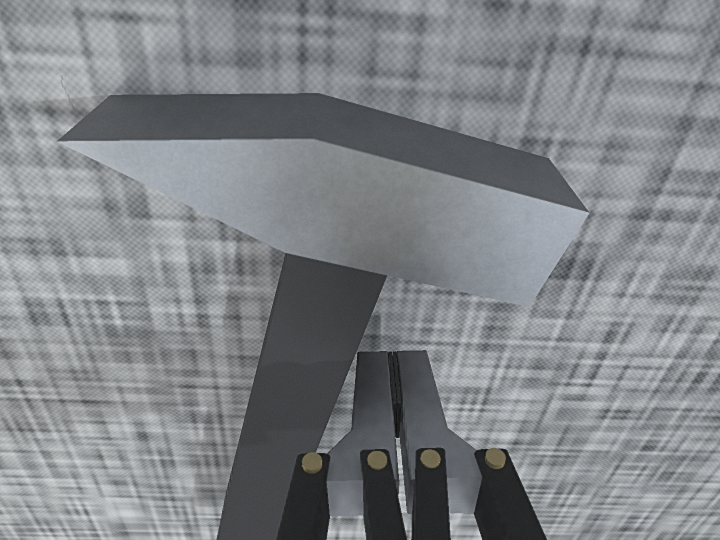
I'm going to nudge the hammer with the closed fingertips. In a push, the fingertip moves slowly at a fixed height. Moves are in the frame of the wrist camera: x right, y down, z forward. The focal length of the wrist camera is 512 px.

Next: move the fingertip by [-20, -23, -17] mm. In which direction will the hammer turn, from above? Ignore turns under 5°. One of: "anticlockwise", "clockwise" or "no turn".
clockwise
